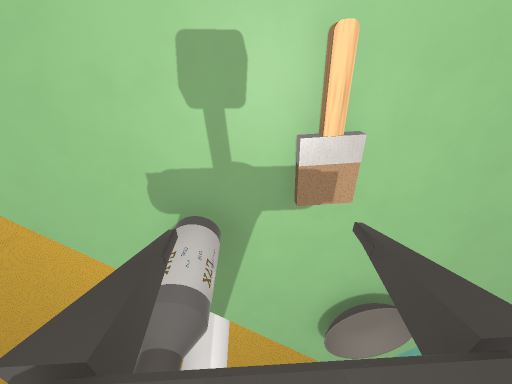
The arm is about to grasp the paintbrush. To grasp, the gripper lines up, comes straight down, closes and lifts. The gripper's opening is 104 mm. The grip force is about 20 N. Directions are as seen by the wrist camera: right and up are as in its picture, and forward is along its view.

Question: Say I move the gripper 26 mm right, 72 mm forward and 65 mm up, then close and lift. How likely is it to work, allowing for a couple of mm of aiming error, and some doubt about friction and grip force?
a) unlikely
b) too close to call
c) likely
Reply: a

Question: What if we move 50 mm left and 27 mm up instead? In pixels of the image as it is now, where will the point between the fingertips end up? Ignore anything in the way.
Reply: (181, 183)

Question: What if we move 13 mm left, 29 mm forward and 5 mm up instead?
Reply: (247, 215)

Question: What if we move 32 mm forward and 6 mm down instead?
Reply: (264, 229)

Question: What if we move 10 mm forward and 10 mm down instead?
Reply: (265, 242)

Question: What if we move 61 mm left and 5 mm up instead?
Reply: (163, 220)

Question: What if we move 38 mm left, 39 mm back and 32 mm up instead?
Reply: (176, 167)

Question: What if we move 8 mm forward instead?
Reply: (265, 227)

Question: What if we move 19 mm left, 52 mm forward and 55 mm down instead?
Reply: (240, 283)
